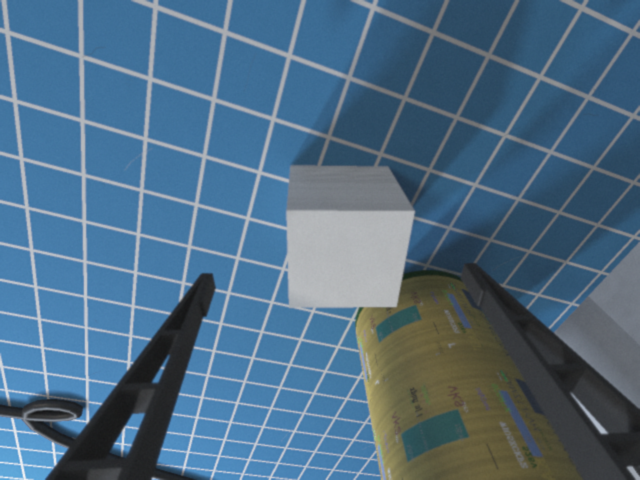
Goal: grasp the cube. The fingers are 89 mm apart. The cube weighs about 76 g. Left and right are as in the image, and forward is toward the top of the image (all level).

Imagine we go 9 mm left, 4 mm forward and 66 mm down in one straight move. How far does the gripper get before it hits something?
About 52 mm
